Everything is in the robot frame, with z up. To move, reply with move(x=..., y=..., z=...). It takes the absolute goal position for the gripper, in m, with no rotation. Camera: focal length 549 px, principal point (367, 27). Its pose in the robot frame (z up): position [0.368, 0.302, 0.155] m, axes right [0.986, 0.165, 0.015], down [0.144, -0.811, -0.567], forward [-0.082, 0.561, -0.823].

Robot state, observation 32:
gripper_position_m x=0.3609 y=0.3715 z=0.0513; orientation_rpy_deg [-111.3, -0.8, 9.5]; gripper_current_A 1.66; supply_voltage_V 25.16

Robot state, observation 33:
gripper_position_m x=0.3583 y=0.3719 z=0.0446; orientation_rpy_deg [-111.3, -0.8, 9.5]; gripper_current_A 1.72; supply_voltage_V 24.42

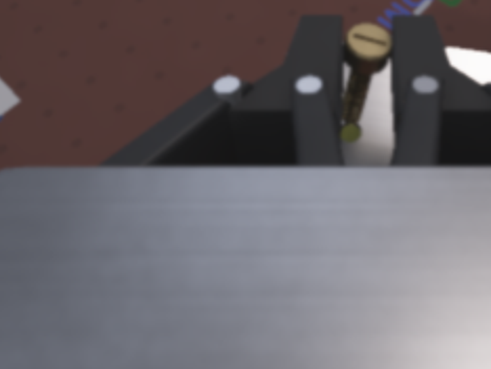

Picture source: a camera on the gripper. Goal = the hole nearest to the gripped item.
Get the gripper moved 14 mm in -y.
move(x=0.3583, y=0.3579, z=0.0446)
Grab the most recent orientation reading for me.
[-111.3, -0.8, 9.5]
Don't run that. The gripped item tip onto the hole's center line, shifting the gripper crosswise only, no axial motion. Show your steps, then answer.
Now at x=0.3583 y=0.3719 z=0.0446
Move by x=0.0006 y=-0.0025 z=0.0000
x: 0.3583 + 0.0006 = 0.3589
y: 0.3719 - 0.0025 = 0.3694
z: 0.0446 + 0.0000 = 0.0446
=> move(x=0.3589, y=0.3694, z=0.0446)
